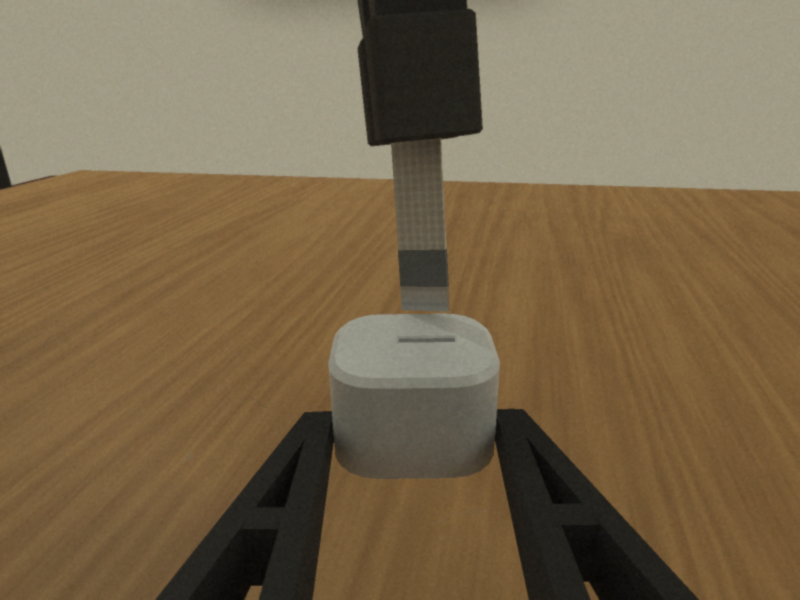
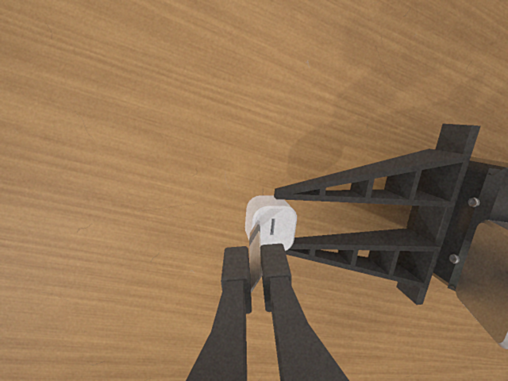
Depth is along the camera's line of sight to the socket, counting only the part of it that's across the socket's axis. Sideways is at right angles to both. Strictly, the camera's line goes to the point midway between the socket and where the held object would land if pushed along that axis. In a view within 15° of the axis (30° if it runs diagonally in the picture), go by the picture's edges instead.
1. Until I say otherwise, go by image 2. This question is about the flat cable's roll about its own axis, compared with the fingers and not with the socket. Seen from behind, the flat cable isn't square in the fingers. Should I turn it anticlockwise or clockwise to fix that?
anticlockwise

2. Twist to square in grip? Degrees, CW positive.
-31°

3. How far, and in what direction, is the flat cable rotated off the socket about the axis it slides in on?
22 degrees clockwise

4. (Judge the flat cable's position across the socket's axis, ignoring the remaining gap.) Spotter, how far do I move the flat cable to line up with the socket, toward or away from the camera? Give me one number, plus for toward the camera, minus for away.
-4.9 mm

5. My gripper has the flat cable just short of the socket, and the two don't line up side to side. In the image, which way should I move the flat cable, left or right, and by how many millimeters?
Right, 7.4 mm

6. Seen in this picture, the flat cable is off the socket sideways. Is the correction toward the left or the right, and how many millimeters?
Toward the right, 7.4 mm

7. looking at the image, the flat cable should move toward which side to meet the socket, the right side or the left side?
the right side

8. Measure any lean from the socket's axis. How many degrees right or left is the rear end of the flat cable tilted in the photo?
11° left.

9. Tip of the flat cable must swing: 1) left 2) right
1
